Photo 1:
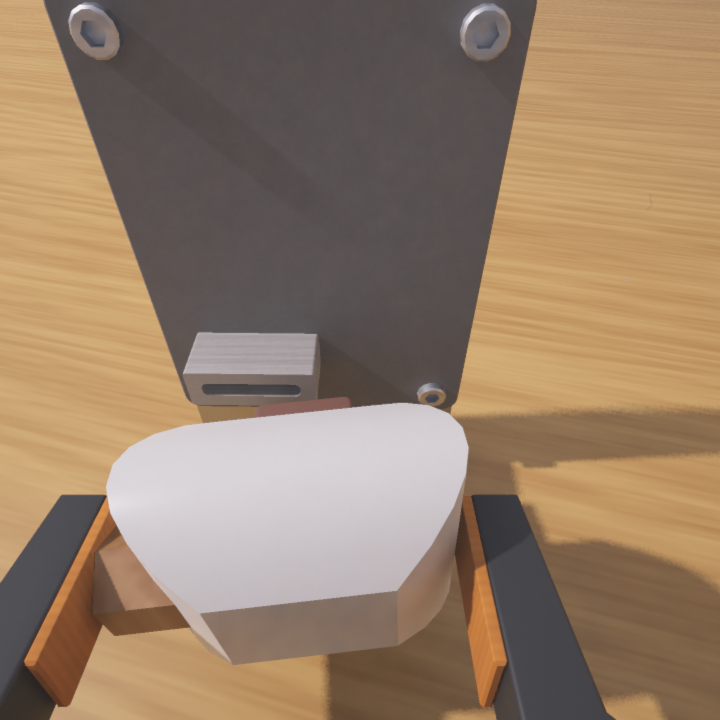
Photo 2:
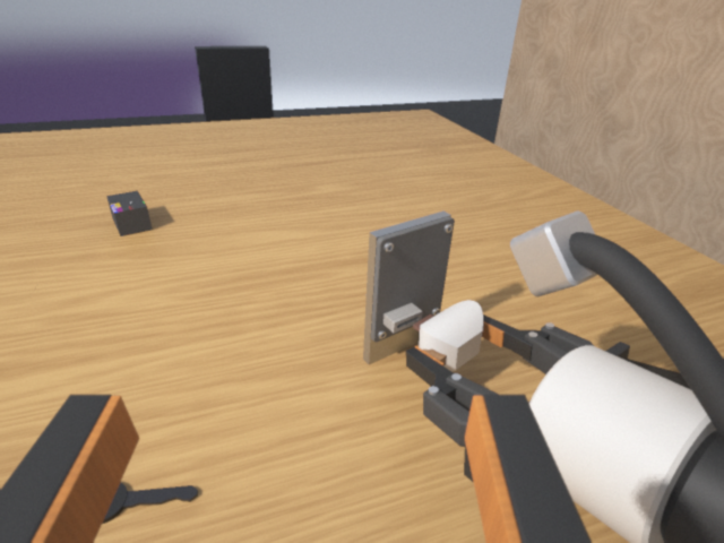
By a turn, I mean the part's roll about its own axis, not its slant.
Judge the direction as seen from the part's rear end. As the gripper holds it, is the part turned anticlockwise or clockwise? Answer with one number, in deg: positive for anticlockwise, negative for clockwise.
3
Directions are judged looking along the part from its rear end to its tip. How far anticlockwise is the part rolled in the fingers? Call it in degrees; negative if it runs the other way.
3
